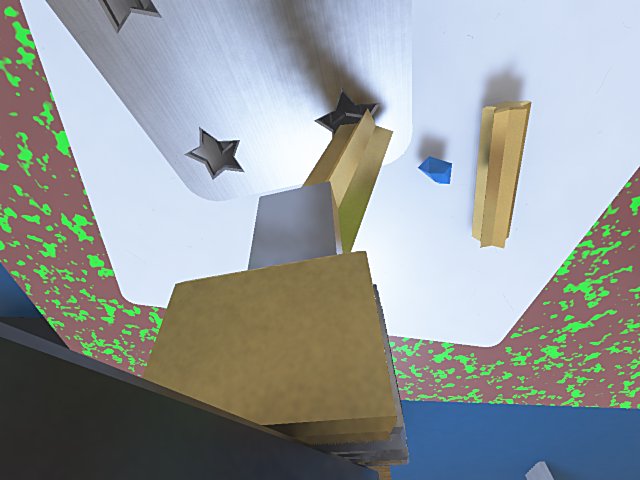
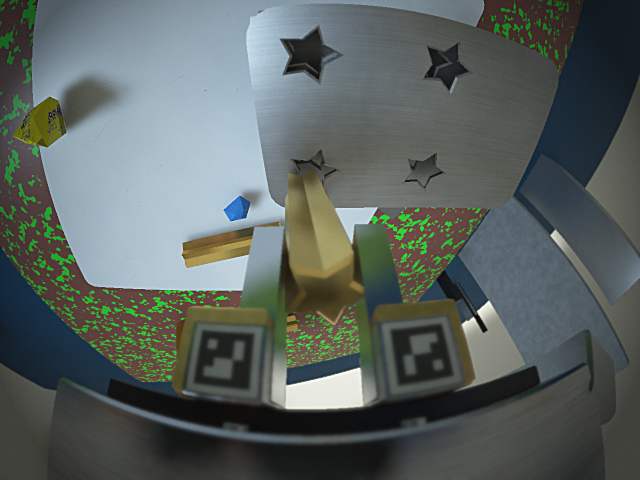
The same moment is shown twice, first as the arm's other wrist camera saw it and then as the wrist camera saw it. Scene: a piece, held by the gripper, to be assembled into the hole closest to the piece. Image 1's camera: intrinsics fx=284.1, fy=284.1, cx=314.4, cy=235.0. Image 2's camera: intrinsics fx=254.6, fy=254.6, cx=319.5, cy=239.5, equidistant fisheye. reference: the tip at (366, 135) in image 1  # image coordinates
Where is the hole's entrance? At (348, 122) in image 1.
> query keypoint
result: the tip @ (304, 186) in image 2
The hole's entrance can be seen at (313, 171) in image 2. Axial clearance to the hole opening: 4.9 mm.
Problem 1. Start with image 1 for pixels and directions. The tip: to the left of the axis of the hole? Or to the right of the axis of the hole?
right

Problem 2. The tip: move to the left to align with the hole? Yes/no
yes

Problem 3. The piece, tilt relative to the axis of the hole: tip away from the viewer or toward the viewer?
away

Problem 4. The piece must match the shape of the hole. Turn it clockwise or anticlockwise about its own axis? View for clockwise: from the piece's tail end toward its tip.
anticlockwise

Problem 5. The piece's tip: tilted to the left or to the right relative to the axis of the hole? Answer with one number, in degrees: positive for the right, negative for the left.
20

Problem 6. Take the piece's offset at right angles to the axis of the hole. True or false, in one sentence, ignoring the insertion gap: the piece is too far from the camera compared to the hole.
True, it is too far from the camera.
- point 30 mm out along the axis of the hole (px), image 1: (355, 160)
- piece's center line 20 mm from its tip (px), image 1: (355, 158)
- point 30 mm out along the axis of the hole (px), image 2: (313, 205)
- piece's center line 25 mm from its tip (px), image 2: (307, 201)
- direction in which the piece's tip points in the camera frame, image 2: [-0.12, -0.47, 0.88]
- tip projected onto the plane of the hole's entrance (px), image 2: (304, 182)
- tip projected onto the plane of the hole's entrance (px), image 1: (364, 129)
